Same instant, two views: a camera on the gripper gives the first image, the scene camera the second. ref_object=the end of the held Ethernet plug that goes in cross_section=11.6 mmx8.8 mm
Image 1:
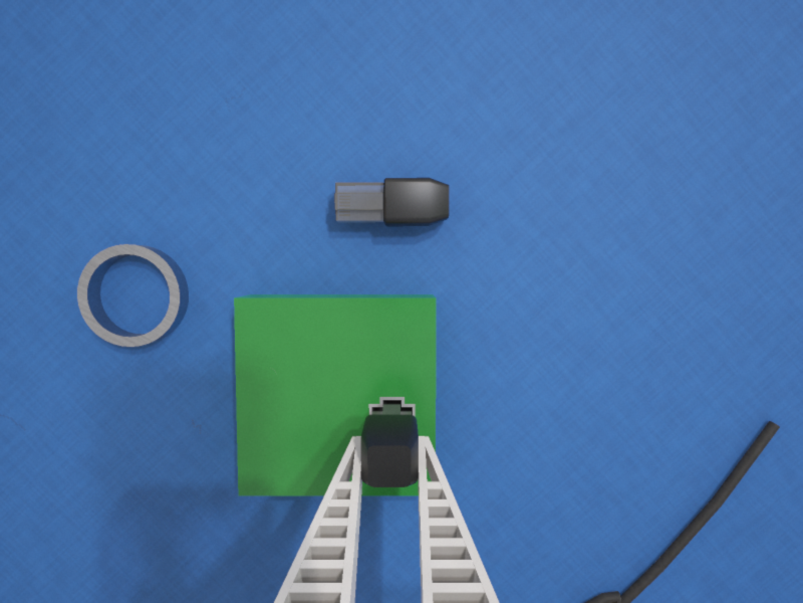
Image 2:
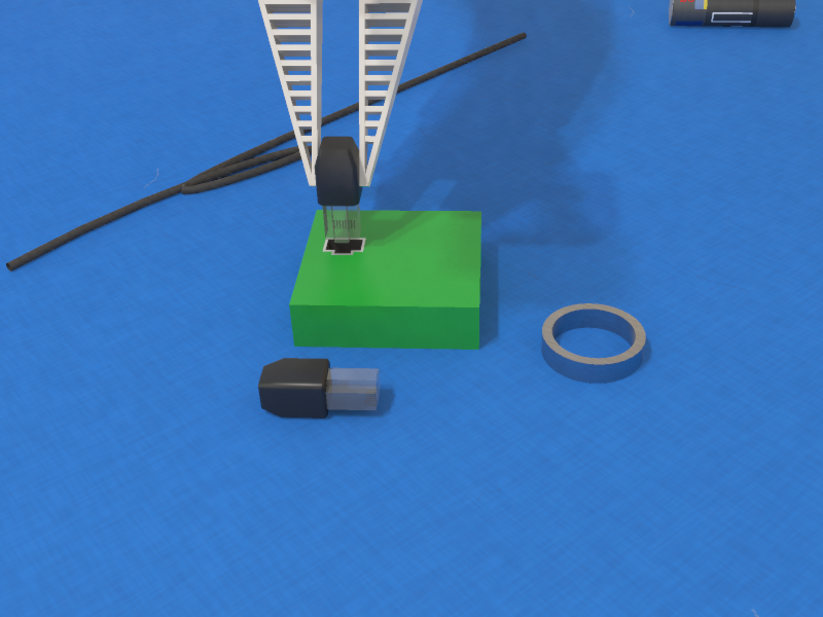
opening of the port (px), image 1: (392, 418)
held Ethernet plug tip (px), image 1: (391, 422)
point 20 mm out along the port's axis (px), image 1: (390, 440)
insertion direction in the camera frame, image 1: [0.00, -0.07, 1.00]
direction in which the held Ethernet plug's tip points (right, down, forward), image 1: [0.00, -0.07, 1.00]
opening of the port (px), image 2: (344, 244)
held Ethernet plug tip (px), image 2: (343, 235)
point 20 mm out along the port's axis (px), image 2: (340, 193)
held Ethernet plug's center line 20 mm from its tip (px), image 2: (339, 183)
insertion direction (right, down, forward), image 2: [0.03, 0.82, 0.58]
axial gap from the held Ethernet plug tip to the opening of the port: 4 mm
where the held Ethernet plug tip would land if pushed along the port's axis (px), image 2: (344, 244)
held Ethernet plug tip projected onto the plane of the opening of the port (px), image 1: (392, 418)
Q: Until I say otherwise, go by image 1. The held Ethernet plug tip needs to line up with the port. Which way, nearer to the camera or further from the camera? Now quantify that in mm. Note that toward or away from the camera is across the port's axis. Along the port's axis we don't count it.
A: 0 mm
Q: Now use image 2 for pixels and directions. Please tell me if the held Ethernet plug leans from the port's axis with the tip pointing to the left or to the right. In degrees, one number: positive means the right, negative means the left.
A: 0
